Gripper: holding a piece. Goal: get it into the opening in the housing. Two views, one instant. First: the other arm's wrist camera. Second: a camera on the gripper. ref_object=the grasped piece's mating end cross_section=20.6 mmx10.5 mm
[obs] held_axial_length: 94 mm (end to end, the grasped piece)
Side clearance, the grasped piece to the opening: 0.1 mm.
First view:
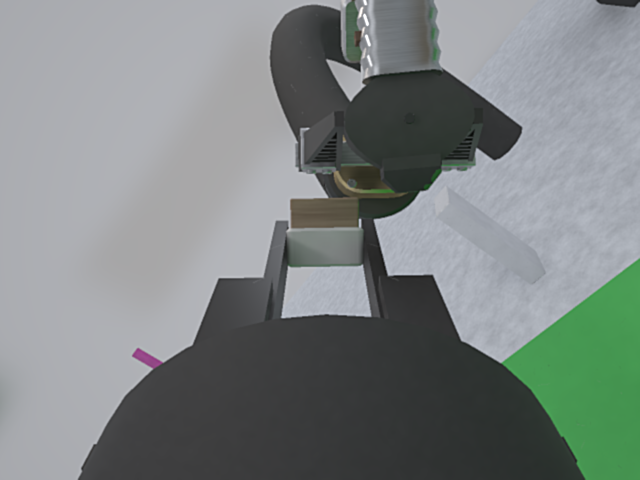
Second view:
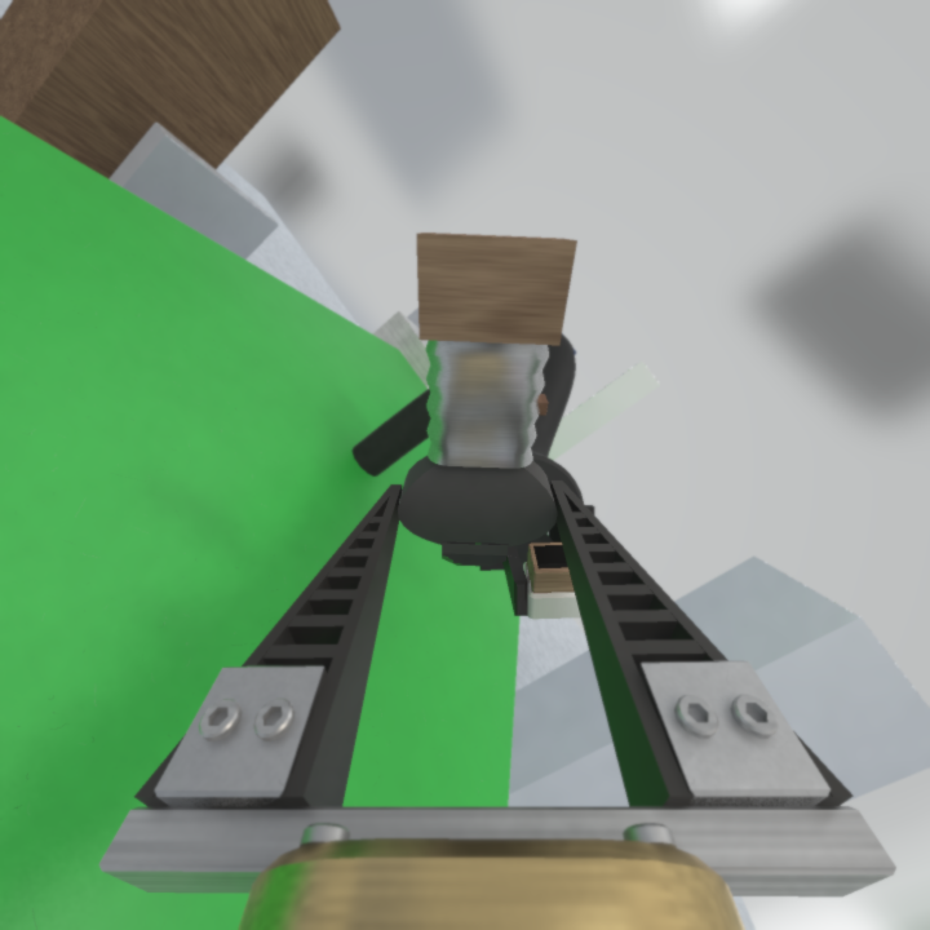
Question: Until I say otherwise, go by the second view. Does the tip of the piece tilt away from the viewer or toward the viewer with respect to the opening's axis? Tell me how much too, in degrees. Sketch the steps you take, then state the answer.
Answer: If it were straight, the piece would be seen about 43° from end-on
It's seen about 43° from end-on
Its tail end leans 43 - 43 = 0°
Answer: 0 degrees
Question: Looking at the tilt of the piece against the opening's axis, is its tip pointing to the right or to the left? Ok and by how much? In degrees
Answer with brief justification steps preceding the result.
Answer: Tip at (473, 559)
50 mm back along its center line: (481, 428)
If it were straight, that would be at (468, 428)
The difference has a component of 13.3 px to the right
At about 3.68 px/mm, that's 13.3 / 3.68 = 3.6 mm
Its tail end leans asin(3.6 / 50) = 4° that way, so its tip points to the left
Answer: left, 4 degrees
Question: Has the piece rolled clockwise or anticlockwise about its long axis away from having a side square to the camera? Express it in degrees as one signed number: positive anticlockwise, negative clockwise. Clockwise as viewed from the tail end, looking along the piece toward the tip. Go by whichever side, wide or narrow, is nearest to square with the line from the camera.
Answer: 3
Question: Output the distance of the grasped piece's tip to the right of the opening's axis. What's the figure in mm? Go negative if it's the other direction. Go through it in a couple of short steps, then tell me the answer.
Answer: Tip at (473, 559), opening at (565, 555)
Gap along the axis ≈ 2.3 mm
Pushed straight in, it lands at (473, 564)
Its miss has a component of 91.8 px to the left
Scale that way ≈ 2.92 px/mm
Offset = 91.8 / 2.92 = 31.4 mm
Answer: -31.4
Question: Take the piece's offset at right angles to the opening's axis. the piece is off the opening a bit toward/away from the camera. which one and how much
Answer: toward, 8.1 mm
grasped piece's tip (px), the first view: (411, 191)
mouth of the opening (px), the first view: (324, 199)
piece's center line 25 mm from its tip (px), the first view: (406, 124)
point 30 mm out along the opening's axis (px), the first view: (322, 116)
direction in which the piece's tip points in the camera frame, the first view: [0.09, 1.00, 0.02]
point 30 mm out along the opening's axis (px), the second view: (576, 486)
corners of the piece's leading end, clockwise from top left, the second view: (457, 553), (488, 554), (489, 566), (456, 565)
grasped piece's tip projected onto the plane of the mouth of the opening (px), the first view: (411, 198)
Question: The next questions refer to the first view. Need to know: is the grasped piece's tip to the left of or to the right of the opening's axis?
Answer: right
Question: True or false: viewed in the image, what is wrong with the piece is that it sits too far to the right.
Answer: True
